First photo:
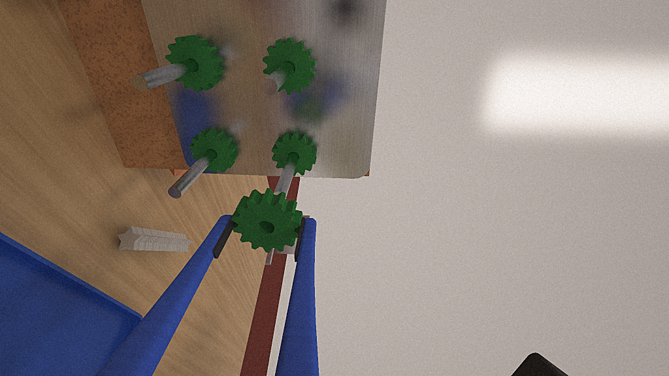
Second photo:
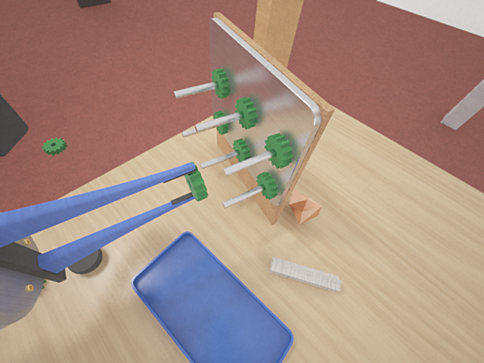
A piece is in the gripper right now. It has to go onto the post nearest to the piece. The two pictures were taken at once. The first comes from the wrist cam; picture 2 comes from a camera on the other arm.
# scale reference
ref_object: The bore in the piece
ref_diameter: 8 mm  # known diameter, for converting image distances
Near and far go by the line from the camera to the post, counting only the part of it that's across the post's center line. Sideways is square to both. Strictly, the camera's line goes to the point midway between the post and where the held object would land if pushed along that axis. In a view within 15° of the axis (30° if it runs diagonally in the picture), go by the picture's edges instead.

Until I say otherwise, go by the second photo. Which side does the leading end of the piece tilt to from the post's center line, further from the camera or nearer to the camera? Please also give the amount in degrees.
0 degrees
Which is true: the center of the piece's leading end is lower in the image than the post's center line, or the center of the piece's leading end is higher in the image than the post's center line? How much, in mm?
higher, 2.5 mm
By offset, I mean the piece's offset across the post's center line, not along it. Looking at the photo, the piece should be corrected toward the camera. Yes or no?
Yes
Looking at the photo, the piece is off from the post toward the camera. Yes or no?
No
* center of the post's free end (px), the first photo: (279, 197)
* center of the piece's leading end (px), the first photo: (270, 215)
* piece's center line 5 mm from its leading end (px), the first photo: (268, 222)
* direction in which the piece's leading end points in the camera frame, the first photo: [0.05, -0.53, 0.85]
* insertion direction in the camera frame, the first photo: [0.04, -0.52, 0.86]
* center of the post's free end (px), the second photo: (224, 172)
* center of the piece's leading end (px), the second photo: (199, 179)
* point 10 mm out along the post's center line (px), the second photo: (213, 177)
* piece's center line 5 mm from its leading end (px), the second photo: (194, 181)
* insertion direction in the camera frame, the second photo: [0.86, -0.37, 0.34]
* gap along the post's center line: 21.4 mm
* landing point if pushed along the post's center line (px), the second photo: (222, 170)
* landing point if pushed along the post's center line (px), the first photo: (278, 192)
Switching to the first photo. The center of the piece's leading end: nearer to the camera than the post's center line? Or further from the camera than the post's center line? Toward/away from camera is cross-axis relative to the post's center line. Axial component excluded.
nearer
